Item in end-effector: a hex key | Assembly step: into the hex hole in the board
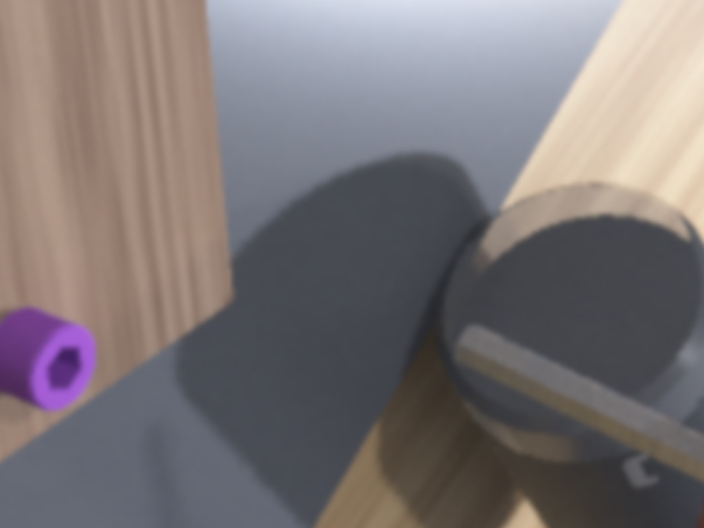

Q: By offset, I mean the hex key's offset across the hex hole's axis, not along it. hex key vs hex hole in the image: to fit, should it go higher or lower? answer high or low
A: low

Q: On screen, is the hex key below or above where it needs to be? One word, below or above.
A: above

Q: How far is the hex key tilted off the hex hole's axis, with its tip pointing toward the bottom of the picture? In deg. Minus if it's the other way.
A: -5

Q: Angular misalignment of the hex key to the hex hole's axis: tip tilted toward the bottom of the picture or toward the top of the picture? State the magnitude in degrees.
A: 5 deg up

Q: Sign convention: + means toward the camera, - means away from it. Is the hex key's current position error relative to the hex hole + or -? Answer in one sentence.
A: The error is -.

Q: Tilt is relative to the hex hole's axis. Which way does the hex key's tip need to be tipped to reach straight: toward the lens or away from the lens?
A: Away from the lens, by 8°.

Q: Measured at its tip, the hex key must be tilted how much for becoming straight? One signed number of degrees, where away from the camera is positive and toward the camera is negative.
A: +8°

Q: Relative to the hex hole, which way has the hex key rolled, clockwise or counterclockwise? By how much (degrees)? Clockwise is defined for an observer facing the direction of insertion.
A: Unclear from this view: probably between 13 deg clockwise and 17 deg counterclockwise. I'd look again from closer, or from another side.

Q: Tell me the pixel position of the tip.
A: (464, 341)

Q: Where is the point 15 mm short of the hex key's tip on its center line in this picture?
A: (581, 399)

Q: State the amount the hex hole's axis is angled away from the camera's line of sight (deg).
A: 53

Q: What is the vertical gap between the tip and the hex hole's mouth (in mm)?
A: 38.9

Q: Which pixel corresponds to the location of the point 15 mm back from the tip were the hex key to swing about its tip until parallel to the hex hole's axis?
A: (580, 385)

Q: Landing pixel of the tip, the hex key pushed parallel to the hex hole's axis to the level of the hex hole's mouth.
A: (185, 236)

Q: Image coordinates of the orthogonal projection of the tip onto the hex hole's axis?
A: (352, 488)

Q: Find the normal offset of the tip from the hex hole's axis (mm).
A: 22.0
